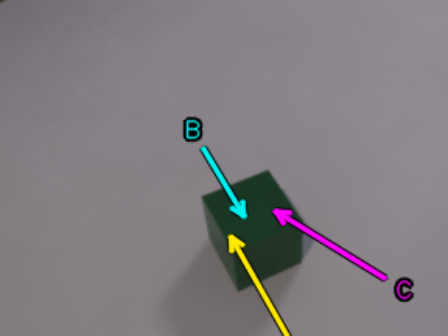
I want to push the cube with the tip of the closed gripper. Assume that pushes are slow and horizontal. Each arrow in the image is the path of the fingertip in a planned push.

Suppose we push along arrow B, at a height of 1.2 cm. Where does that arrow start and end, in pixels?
From (203, 148) to (243, 215)

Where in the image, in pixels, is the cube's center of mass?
(253, 230)

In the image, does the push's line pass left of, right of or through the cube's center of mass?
Through it

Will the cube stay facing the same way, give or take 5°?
Yes.
